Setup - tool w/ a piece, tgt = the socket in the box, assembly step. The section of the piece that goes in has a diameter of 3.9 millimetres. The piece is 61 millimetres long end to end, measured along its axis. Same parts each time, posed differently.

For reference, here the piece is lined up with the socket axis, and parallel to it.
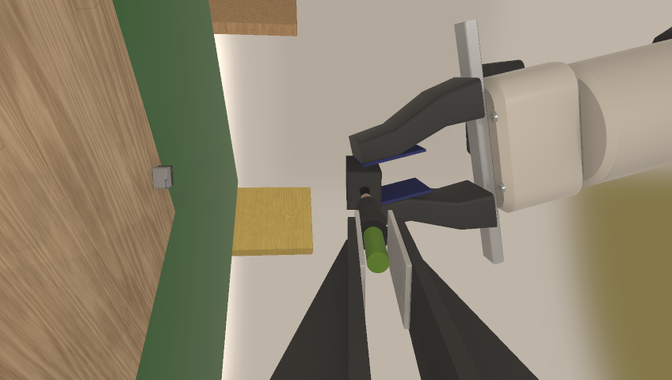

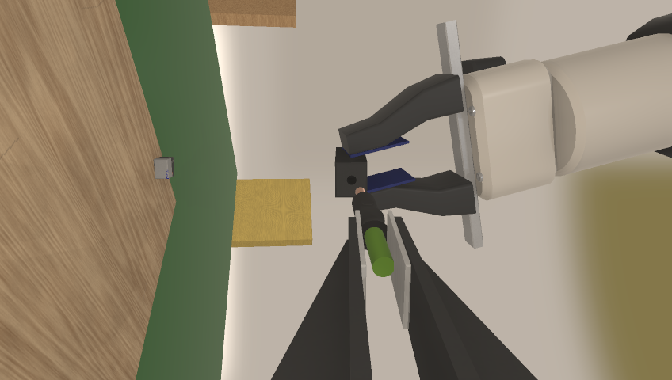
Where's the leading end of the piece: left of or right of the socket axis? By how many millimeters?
right, 3 mm
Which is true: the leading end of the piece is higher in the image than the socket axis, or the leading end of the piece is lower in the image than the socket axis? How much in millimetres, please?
higher, 2 mm
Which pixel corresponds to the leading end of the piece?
[359, 191]
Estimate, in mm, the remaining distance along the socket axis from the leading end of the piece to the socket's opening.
26 mm
